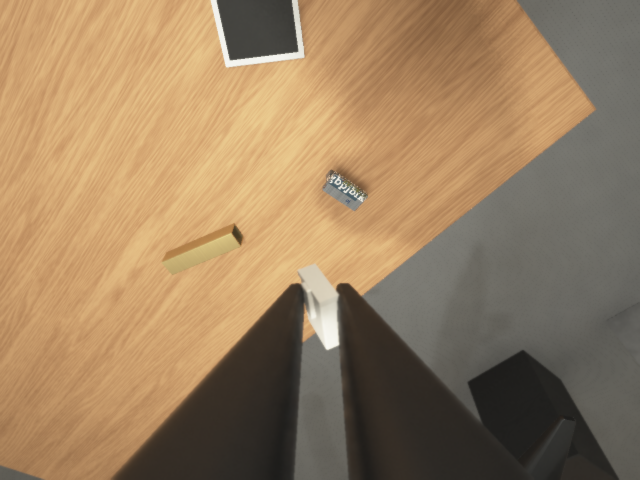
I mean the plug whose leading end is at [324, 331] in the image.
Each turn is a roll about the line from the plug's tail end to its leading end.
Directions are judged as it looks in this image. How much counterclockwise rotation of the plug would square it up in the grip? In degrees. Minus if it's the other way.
-24
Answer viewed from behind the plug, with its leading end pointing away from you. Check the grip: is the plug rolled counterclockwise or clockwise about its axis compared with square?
Counterclockwise
